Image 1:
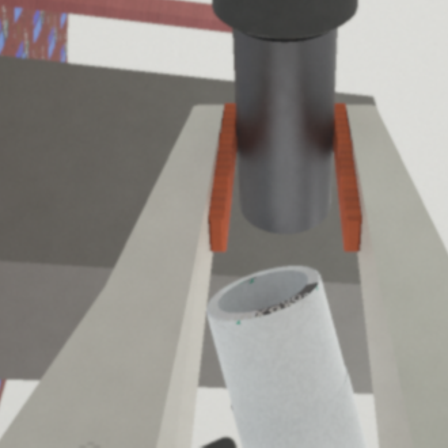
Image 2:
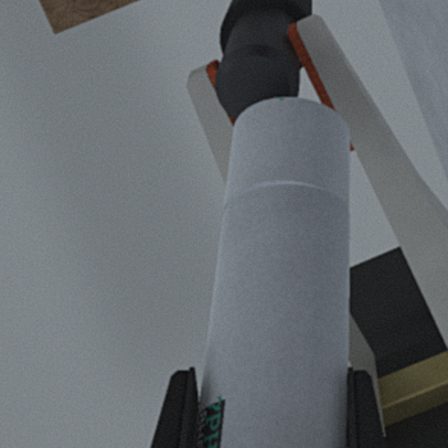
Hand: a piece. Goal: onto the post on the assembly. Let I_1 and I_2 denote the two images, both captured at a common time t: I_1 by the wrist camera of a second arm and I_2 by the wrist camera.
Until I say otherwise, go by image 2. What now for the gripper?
Tilt the piece's rear end 31.1 deg toward the camera, pivoting on its leading end. Shift the piece 8 mm left and 5 mm toward the camera. Then push it straight on.
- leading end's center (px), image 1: [263, 290]
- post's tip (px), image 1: [285, 209]
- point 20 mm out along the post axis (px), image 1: [285, 282]
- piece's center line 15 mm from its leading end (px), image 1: [283, 365]
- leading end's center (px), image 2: [291, 135]
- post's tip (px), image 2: [256, 87]
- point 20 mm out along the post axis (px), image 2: [250, 118]
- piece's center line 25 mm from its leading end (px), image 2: [284, 245]
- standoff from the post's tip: 13 mm
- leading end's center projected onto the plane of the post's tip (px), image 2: [292, 114]
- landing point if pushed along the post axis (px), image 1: [261, 240]

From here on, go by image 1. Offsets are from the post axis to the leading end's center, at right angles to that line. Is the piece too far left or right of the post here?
left

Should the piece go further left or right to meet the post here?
right
